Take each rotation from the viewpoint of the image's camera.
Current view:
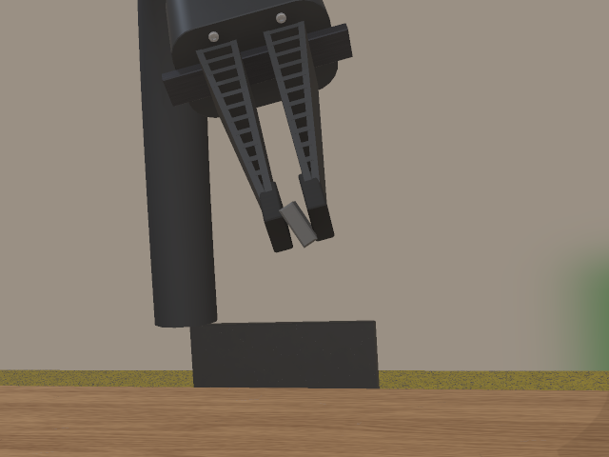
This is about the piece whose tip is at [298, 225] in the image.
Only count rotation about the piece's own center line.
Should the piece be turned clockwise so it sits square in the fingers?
Yes
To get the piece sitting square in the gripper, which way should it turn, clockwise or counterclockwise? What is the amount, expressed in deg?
Clockwise, 18.8°
